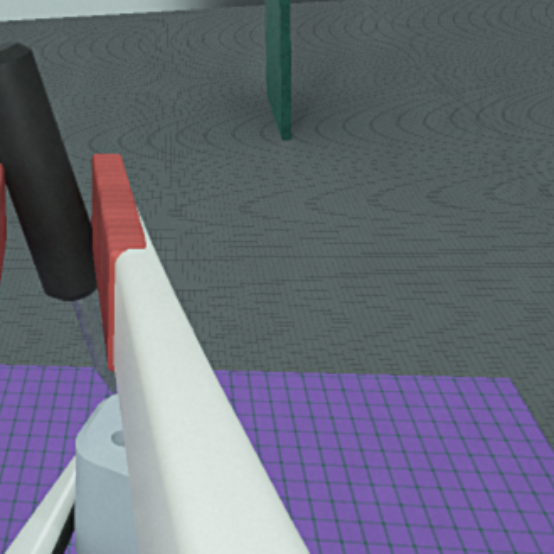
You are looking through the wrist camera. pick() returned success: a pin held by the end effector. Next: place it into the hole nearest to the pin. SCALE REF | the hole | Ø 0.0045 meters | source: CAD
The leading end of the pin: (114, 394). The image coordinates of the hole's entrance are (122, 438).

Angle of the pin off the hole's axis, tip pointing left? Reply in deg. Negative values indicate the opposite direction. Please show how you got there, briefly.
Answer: Tip at (114, 394)
50 mm back along its center line: (30, 151)
If it were straight, that would be at (119, 140)
The difference has a component of 88.2 px left
At about 5.57 px/mm, that's 88.2 / 5.57 = 15.8 mm
Its rear end leans asin(15.8 / 50) = 18° that way, so its tip points right
Final answer: -18
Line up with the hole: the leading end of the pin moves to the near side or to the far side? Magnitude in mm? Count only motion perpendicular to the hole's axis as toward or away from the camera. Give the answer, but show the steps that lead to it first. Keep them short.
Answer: Tip at (114, 394), hole at (122, 438)
Gap along the axis ≈ 11.5 mm
Pushed straight in, it lands at (113, 448)
Its miss has a component of 10.2 px to the near side
Scale that way ≈ 3.65 px/mm
Offset = 10.2 / 3.65 = 2.8 mm
Final answer: 2.8 mm to the far side
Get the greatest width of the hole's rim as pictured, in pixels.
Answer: 23
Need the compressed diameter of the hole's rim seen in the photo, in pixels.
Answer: 16
